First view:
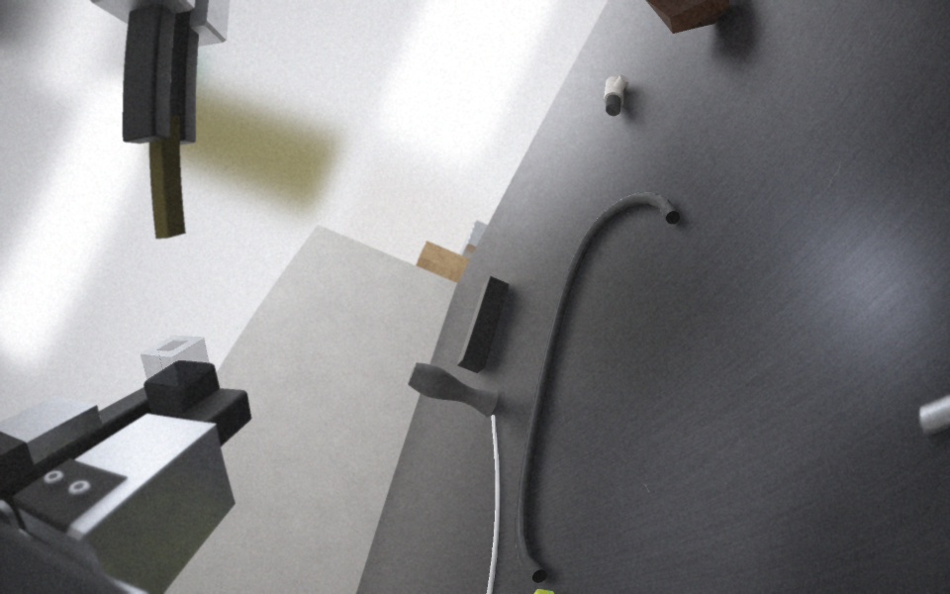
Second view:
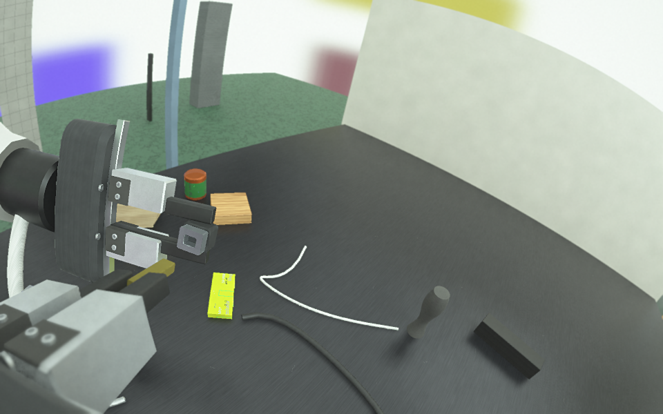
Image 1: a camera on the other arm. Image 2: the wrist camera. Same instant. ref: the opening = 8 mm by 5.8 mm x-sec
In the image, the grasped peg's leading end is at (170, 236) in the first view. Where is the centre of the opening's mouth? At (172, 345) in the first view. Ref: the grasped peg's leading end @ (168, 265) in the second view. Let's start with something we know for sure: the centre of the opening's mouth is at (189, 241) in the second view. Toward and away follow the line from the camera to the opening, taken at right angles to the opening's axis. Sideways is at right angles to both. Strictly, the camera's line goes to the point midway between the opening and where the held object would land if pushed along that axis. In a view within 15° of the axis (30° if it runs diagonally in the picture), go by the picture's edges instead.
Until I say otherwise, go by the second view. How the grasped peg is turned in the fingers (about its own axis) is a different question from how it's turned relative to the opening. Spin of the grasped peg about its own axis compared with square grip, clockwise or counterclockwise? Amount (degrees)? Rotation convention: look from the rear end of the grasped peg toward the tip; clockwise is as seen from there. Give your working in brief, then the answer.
Across its tip, its midline runs from (162, 262) to (174, 267)
Square in the fingers, that would run from (162, 264) to (174, 265)
So it's rolled about 18° clockwise
=> clockwise, 18°
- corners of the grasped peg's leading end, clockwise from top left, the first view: (154, 239), (172, 234), (187, 233), (168, 238)
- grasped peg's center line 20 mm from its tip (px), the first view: (165, 160)
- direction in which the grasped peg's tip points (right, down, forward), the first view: [0.00, 0.96, 0.29]
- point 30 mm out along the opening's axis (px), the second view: (166, 255)
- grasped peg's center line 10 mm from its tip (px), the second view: (158, 271)
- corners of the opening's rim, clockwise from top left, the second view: (184, 234), (196, 238), (194, 247), (183, 243)
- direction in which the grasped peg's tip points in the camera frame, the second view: [0.00, -0.14, 0.99]
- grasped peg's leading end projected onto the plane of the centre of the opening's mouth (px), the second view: (190, 249)
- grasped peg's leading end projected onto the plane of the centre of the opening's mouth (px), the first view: (187, 344)
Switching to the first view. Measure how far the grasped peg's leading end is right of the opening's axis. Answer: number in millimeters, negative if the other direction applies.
4.7
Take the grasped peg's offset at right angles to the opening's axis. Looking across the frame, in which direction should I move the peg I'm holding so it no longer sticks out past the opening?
To the left.
